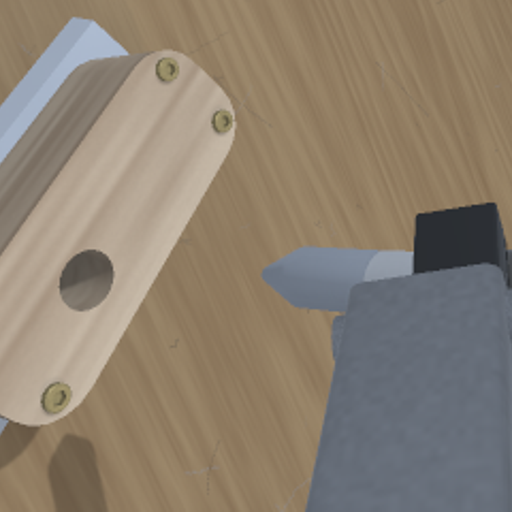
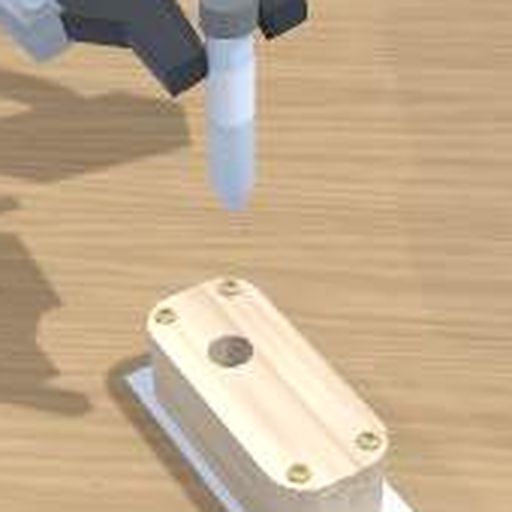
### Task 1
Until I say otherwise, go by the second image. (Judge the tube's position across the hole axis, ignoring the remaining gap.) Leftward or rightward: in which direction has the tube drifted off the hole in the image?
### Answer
Rightward
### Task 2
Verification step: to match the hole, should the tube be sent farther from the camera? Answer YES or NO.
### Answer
YES
